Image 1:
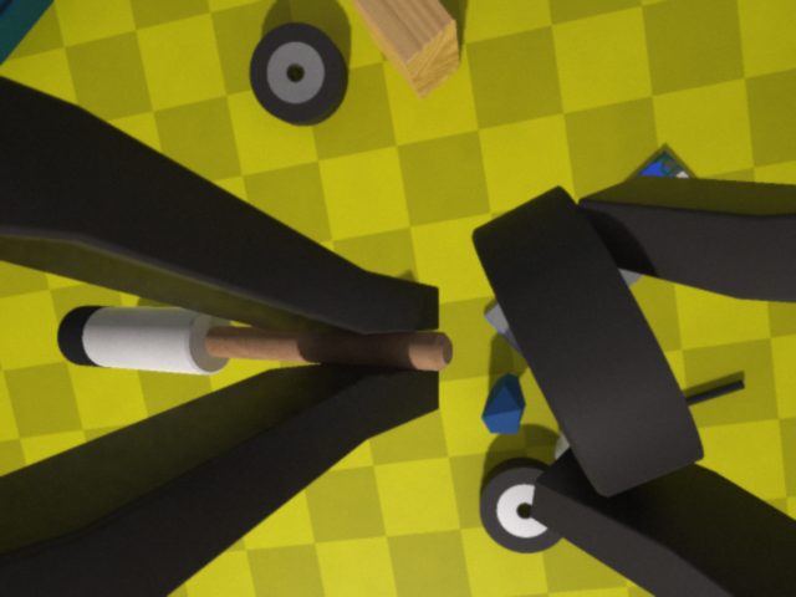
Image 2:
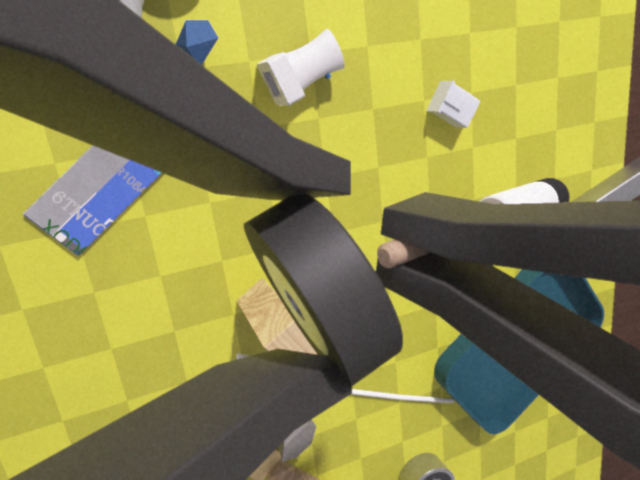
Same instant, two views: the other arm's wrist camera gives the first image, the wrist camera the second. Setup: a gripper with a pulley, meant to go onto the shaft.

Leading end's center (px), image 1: (534, 359)
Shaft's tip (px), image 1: (447, 351)
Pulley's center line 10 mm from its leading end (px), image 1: (594, 331)
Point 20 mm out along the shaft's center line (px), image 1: (566, 356)
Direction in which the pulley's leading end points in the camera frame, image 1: [-0.87, 0.44, 0.21]
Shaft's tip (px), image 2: (383, 256)
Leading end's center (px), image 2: (345, 272)
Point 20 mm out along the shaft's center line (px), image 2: (328, 276)
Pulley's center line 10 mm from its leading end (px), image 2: (311, 294)
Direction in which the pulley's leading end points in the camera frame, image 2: [0.83, -0.52, 0.21]
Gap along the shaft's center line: 15.4 mm
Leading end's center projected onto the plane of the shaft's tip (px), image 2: (387, 256)
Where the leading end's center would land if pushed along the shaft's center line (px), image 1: (444, 355)
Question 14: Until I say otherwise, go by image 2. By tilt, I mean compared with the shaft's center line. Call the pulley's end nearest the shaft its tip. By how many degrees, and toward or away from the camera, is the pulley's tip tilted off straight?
28 degrees, toward the camera.
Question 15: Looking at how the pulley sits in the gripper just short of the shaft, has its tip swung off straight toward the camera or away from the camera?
Its tip has swung 28° toward the camera.
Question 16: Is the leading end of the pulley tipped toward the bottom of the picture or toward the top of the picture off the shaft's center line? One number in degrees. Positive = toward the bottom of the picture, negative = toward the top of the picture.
-13
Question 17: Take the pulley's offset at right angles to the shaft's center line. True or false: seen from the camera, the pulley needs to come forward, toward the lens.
False
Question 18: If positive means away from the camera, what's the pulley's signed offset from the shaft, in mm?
-1.3 mm
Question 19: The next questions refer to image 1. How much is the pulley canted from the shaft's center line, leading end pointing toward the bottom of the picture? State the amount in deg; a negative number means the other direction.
28
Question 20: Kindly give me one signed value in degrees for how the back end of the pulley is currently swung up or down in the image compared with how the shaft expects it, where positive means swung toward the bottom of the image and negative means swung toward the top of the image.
-28°
